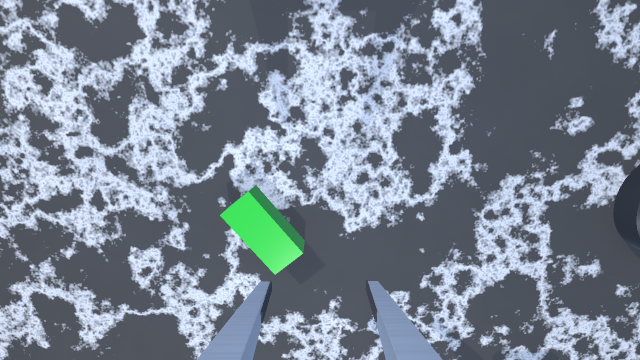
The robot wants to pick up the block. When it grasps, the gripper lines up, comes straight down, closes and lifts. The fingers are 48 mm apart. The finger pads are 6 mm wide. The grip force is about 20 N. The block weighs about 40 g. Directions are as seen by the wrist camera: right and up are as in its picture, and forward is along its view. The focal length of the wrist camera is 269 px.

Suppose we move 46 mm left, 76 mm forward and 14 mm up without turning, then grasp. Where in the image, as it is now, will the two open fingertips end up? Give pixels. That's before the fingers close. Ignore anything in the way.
(230, 230) and (291, 230)

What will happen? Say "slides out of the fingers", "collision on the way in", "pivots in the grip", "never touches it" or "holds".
holds

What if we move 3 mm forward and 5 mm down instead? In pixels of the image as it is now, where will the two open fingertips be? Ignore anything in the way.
(272, 292) and (364, 292)

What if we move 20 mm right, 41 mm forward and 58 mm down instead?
(313, 348) and (385, 348)

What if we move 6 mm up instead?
(271, 273) and (365, 272)

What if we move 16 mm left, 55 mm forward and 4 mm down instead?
(262, 260) and (329, 260)

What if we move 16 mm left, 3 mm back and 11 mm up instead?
(238, 265) and (334, 265)

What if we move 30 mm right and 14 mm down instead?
(331, 312) and (425, 311)

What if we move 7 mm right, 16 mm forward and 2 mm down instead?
(289, 277) and (373, 276)

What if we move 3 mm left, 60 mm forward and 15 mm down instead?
(283, 273) and (348, 273)
